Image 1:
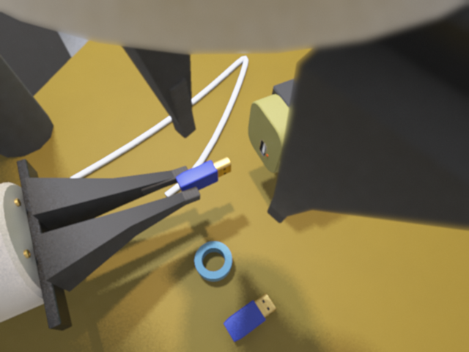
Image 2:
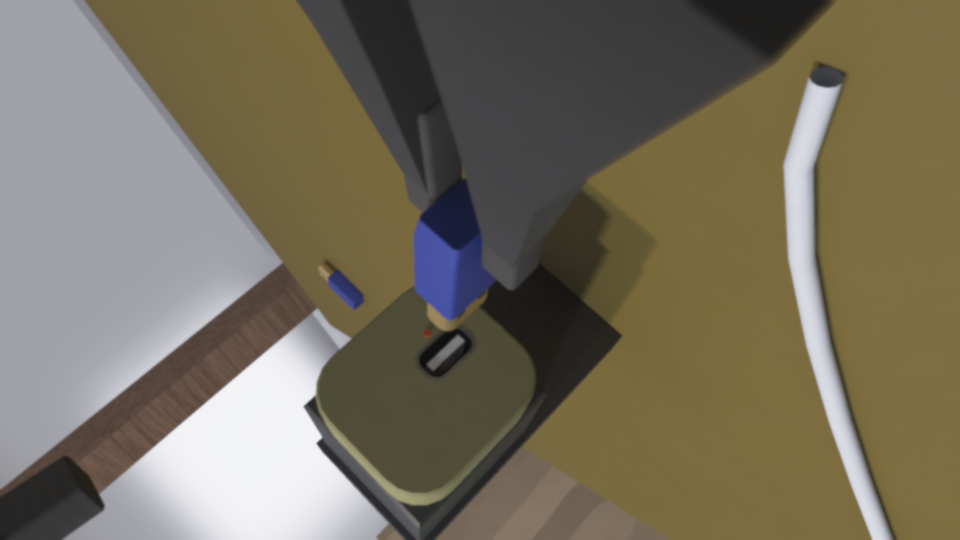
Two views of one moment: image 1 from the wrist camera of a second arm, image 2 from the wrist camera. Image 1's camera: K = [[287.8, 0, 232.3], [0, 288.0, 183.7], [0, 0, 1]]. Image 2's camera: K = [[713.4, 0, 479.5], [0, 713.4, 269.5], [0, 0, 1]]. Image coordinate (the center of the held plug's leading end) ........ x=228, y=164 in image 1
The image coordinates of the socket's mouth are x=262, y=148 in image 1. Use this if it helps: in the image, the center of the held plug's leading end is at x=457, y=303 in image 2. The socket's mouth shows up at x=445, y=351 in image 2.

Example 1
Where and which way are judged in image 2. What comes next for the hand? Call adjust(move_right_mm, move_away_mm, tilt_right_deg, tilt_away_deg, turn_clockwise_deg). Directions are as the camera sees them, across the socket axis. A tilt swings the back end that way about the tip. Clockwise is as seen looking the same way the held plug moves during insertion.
adjust(-1.6, -1.9, 0, -2, 0)
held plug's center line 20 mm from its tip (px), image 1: x=205, y=175
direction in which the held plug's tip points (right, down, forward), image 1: [0.88, -0.42, 0.22]
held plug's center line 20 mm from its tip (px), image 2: x=461, y=262
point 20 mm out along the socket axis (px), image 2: x=448, y=325
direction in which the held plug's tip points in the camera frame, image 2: [-0.07, 0.45, 0.89]
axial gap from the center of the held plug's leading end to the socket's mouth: 29 mm
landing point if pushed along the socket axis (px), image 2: x=452, y=345
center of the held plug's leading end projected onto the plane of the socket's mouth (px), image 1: x=262, y=150
